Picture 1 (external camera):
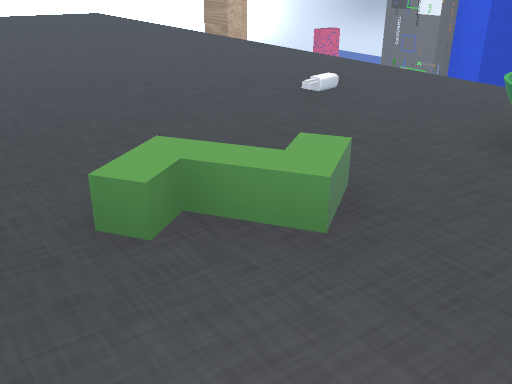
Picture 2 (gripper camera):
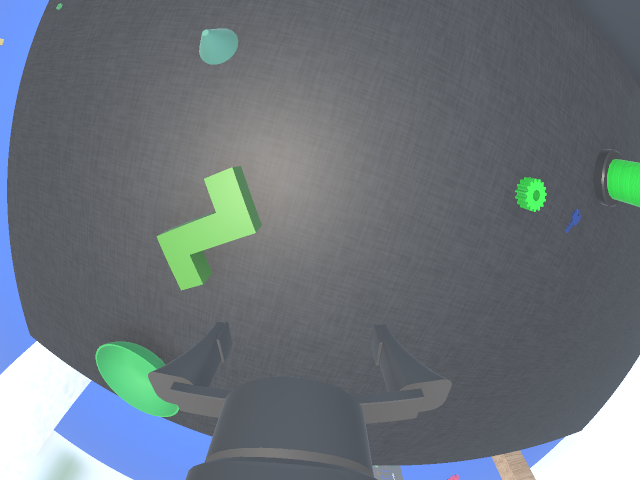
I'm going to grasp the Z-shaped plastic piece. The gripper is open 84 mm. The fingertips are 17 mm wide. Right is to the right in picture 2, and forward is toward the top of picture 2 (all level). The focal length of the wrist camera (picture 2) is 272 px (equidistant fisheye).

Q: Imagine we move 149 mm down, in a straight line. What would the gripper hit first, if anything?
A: The table

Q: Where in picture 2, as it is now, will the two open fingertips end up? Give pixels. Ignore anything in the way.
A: (269, 250) and (347, 250)
